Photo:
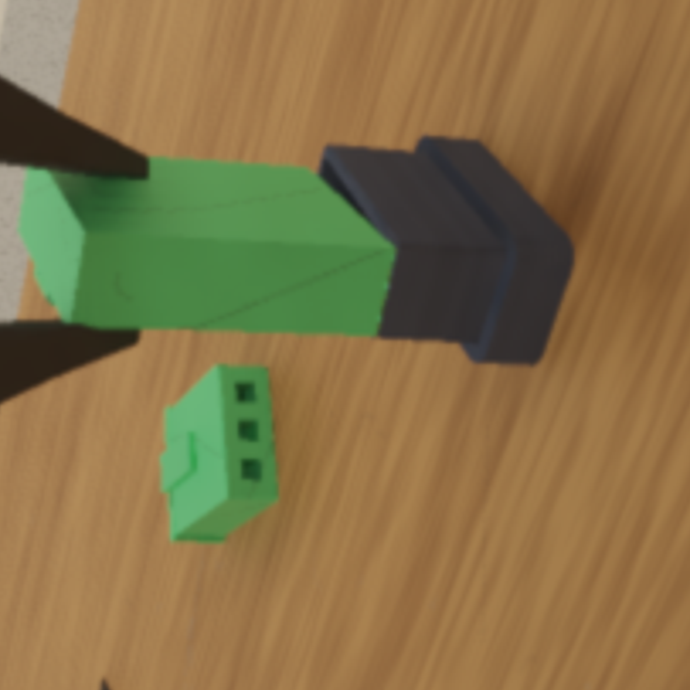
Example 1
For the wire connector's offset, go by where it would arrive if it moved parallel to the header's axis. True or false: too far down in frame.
True
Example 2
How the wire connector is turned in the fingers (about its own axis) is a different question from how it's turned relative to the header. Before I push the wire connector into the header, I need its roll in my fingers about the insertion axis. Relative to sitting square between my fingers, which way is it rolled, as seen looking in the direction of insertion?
Clockwise
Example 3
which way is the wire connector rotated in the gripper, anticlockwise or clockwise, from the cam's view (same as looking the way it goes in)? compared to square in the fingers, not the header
clockwise
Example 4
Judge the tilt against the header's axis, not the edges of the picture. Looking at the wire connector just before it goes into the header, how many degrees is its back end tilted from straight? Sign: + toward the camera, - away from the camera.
+2°
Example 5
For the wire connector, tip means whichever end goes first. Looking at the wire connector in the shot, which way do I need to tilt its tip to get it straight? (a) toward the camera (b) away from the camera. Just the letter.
a
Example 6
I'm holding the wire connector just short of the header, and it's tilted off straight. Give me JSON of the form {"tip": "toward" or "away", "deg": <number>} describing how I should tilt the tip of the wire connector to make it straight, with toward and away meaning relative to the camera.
{"tip": "toward", "deg": 2}
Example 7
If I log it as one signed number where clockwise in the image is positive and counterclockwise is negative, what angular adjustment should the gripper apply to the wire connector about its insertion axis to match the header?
7°
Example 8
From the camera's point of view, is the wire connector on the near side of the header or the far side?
The near side.
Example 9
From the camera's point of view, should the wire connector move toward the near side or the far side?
Toward the far side.
